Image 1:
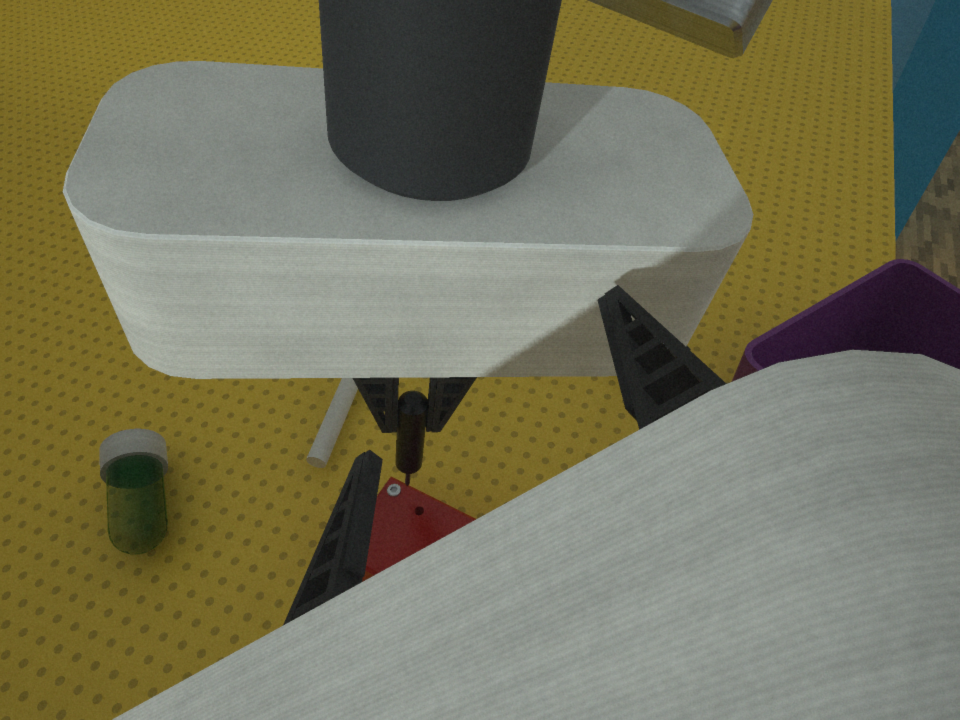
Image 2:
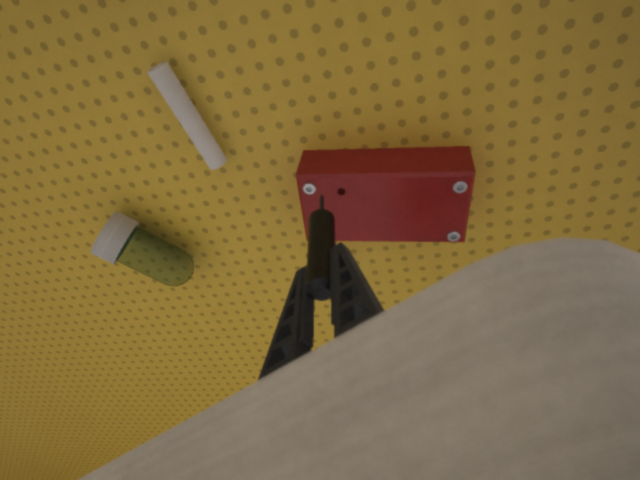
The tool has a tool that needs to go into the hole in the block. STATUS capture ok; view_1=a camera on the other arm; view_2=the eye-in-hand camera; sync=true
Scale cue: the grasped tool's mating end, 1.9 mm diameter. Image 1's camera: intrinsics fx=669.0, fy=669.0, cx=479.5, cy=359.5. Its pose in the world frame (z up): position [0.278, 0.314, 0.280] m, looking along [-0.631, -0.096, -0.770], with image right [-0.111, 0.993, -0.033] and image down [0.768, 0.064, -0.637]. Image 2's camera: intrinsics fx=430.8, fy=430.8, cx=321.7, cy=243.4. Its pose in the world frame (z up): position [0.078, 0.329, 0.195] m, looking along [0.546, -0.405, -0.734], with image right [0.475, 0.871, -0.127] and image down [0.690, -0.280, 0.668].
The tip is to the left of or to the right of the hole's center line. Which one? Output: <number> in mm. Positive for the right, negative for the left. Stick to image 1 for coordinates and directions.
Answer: -2
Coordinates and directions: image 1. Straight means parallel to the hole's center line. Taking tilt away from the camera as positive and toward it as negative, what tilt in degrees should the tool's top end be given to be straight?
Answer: +3°
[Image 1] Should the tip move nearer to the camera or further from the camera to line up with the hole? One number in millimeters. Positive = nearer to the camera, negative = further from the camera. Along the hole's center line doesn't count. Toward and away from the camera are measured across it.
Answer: 7
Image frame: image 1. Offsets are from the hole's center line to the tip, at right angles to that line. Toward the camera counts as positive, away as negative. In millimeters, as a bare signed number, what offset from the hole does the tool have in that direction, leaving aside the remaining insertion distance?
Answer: -7
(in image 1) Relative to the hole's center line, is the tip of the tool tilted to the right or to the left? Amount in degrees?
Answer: 8 degrees left
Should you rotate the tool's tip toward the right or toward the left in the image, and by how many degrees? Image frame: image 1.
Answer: Toward the right, 8°
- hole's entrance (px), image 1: (419, 510)
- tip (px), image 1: (407, 486)
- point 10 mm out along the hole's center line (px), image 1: (416, 498)
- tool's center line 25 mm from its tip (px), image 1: (409, 451)
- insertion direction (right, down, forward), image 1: [0.03, 0.64, 0.77]
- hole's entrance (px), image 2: (341, 191)
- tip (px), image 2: (321, 194)
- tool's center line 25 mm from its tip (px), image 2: (321, 231)
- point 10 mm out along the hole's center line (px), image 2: (338, 206)
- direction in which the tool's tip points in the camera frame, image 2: [0.00, -0.61, 0.79]
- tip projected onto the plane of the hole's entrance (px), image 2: (323, 184)
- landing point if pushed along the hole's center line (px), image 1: (409, 495)
